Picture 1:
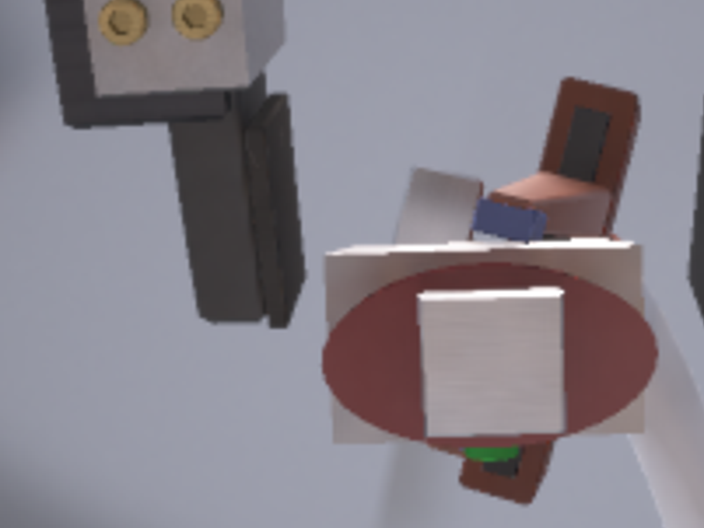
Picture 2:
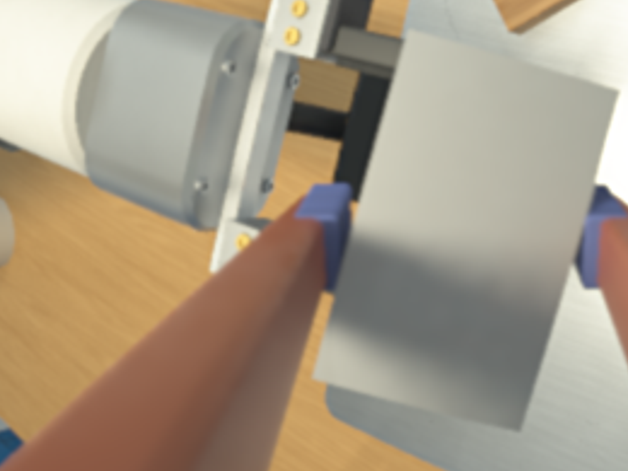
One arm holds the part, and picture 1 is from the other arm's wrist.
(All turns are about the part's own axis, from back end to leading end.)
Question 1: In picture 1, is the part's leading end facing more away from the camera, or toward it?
Toward
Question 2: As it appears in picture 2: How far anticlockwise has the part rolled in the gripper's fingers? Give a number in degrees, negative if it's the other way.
-15.7
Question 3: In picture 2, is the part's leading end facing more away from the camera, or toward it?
Away
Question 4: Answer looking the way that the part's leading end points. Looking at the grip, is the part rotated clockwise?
Yes
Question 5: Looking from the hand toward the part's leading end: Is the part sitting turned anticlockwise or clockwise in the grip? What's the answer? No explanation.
Clockwise
